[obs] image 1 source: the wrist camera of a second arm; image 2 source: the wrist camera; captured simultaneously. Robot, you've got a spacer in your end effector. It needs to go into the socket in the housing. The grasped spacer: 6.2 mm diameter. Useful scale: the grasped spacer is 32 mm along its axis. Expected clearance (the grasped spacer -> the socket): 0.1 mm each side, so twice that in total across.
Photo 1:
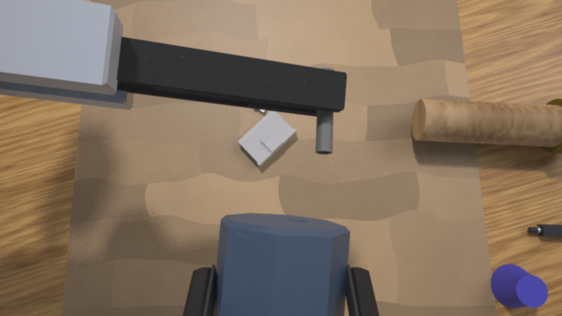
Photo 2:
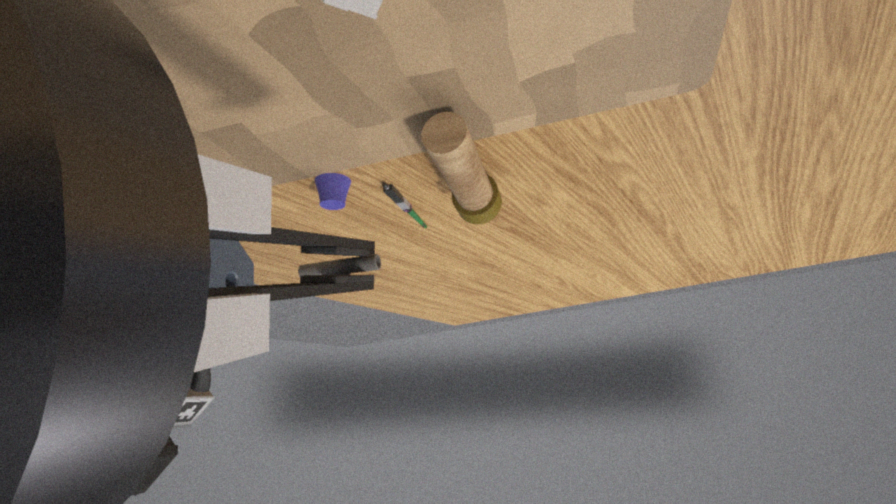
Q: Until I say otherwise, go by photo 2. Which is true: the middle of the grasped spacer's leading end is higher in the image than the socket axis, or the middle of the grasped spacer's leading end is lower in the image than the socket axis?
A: higher
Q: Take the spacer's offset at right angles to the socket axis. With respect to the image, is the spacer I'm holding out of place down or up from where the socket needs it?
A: up
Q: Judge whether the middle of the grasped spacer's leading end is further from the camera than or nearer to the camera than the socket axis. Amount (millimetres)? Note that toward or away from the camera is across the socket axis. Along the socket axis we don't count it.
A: further, 9.1 mm
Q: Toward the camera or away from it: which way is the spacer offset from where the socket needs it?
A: Away
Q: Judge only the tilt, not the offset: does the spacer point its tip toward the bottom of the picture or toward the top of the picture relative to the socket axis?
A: down
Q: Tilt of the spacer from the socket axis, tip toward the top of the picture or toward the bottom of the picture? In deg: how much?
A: down, 8.3 degrees
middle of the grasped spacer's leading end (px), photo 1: (323, 152)
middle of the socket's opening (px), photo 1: (296, 220)
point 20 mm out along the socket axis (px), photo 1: (301, 162)
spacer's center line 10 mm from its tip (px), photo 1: (324, 126)
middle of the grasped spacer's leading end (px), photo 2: (302, 272)
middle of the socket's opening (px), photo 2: (232, 281)
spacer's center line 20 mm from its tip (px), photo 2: (349, 265)
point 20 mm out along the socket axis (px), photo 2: (278, 282)
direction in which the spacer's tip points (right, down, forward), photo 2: [-0.96, 0.13, 0.23]
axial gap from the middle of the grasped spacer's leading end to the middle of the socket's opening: 24.4 mm
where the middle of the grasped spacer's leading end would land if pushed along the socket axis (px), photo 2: (247, 271)
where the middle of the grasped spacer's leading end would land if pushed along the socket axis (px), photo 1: (318, 220)
